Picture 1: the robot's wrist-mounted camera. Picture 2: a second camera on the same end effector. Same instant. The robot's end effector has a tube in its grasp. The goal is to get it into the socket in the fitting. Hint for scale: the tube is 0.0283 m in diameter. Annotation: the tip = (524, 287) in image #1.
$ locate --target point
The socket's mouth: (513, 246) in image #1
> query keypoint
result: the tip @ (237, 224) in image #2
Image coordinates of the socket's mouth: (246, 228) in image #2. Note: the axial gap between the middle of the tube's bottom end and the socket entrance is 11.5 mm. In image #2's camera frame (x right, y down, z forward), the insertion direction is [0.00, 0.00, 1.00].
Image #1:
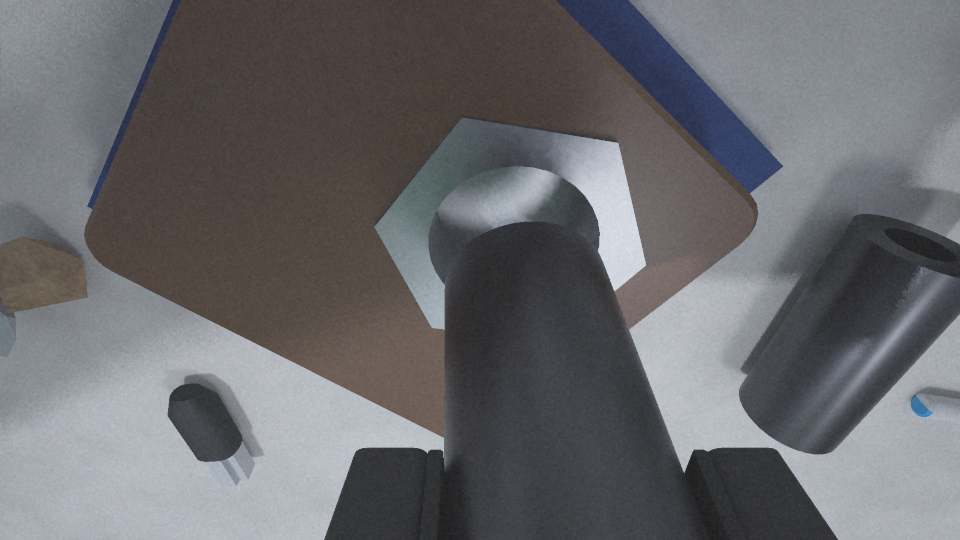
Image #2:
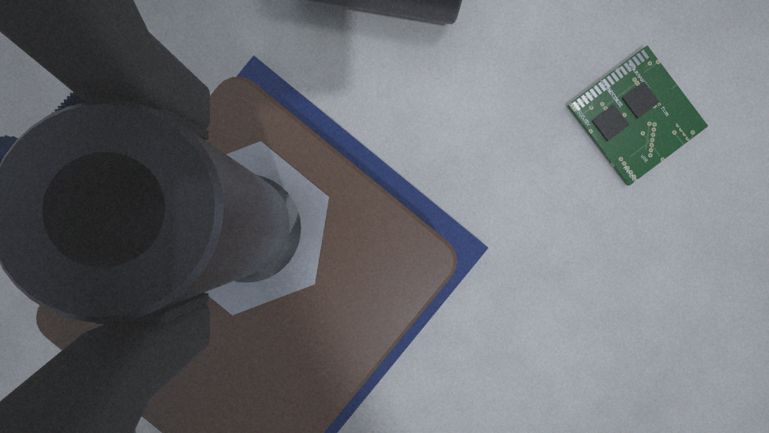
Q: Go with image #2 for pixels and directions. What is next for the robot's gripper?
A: Swing the tube's rear end 2.6° down in the image and 5.5° away from the camera, pivoting on its tip. Then push it straight in.
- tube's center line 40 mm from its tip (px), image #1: (566, 520)
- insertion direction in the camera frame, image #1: [0.00, -0.57, 0.82]
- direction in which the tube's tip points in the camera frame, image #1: [-0.05, -0.64, 0.77]
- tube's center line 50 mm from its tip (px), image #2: (146, 214)
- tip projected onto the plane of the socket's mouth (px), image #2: (251, 223)
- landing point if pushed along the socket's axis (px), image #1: (520, 252)
